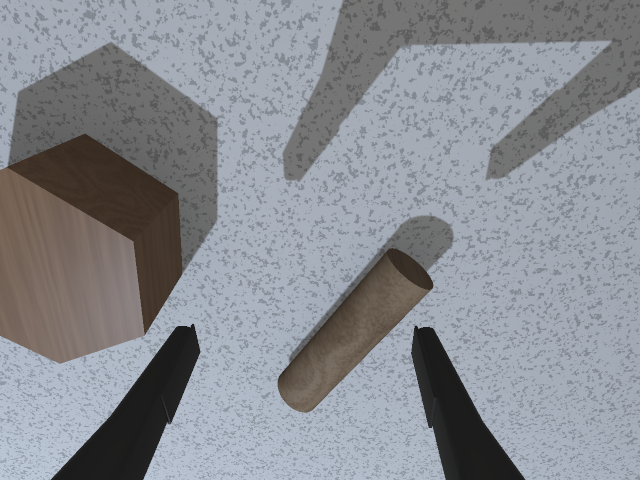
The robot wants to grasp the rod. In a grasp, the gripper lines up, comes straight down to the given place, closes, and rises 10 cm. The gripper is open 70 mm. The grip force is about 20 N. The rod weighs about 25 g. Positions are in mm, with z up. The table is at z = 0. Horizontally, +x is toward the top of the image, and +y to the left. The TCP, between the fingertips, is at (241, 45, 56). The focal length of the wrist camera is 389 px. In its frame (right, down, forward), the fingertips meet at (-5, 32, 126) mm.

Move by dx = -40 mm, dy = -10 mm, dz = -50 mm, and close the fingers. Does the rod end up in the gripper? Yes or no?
Yes
